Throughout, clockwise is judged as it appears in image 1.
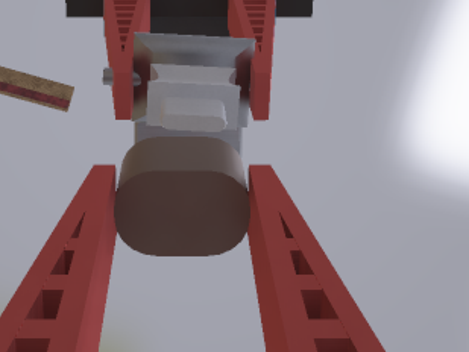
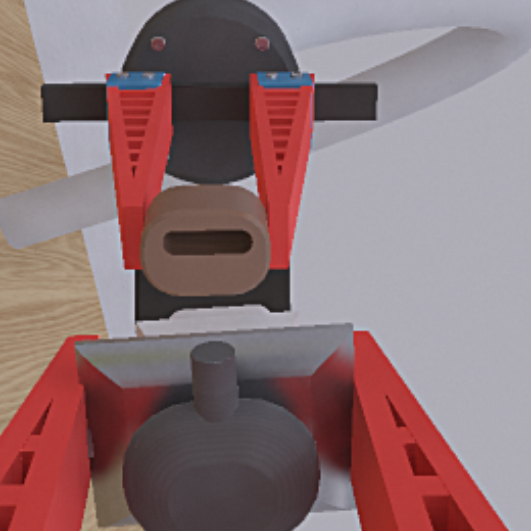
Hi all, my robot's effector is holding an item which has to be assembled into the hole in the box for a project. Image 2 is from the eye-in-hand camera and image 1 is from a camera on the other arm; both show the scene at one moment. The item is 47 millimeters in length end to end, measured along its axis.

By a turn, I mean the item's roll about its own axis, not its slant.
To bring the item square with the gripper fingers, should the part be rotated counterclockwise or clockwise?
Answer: counterclockwise

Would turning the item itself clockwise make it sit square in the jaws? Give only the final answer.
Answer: no
